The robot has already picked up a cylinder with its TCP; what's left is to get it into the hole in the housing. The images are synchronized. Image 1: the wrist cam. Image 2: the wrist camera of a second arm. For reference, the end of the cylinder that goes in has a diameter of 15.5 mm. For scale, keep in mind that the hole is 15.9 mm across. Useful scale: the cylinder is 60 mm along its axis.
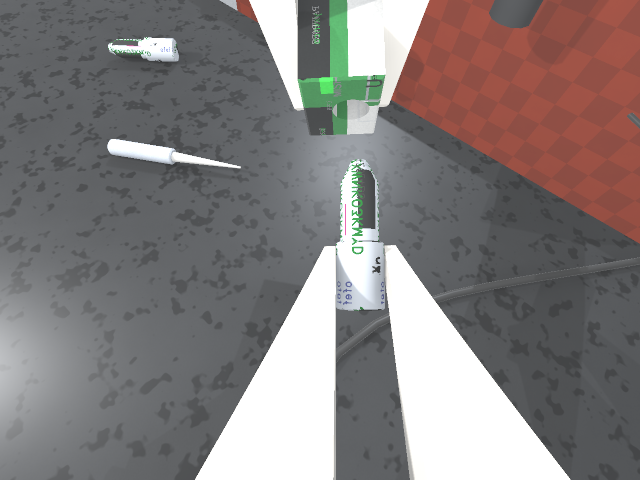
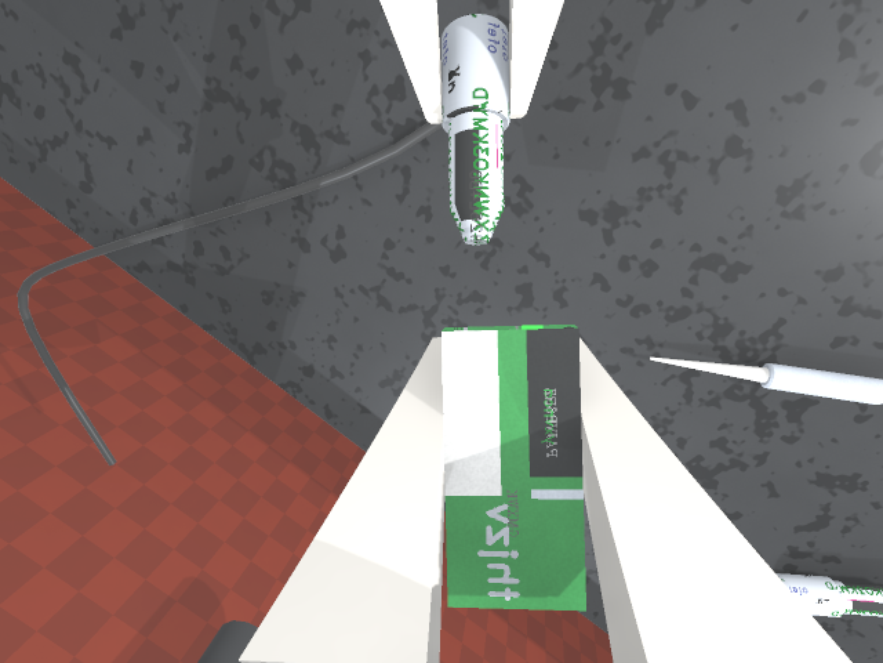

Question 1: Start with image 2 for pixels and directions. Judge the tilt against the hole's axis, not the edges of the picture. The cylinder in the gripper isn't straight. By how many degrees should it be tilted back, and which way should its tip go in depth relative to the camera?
2°, tip away from the camera
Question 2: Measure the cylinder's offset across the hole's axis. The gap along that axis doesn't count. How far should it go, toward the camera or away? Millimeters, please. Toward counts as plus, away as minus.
-1.6 mm
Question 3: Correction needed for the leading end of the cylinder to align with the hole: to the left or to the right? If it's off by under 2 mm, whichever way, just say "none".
right
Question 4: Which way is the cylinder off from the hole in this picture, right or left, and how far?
Left, 2.9 mm
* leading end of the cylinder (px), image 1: (359, 162)
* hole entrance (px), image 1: (350, 110)
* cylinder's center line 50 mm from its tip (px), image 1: (360, 283)
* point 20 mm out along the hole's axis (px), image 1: (351, 153)
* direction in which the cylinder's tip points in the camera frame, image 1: [0.01, -0.99, 0.12]
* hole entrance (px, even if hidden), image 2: (489, 327)
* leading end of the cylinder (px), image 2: (477, 242)
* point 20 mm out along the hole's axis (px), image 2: (487, 258)
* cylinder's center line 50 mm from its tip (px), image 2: (475, 70)
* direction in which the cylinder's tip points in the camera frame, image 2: [0.01, 1.00, -0.04]
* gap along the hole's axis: 24.4 mm
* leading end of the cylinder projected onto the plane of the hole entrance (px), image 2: (479, 327)
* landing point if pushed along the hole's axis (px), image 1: (357, 107)
